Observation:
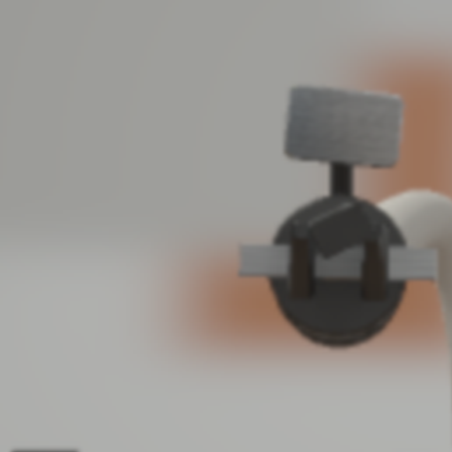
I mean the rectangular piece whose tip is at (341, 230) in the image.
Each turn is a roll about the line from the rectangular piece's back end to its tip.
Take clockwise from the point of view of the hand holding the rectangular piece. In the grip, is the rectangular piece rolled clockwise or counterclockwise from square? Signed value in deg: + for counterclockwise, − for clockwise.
-27
